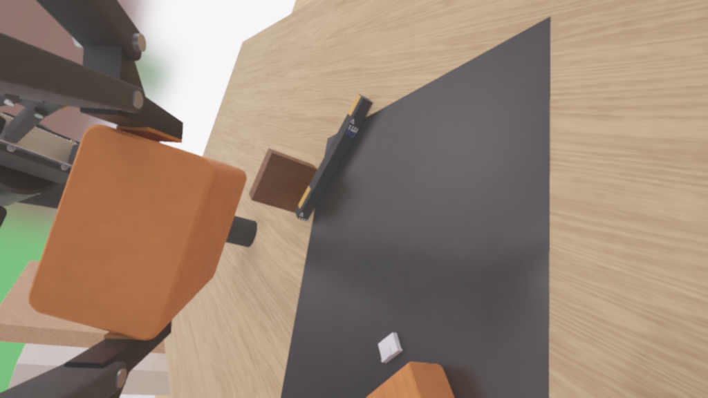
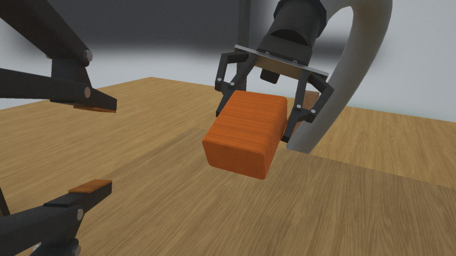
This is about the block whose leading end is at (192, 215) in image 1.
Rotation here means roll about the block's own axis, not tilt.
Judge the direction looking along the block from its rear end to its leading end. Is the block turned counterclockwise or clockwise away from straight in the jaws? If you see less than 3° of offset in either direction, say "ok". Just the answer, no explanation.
clockwise

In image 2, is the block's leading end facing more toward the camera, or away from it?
toward
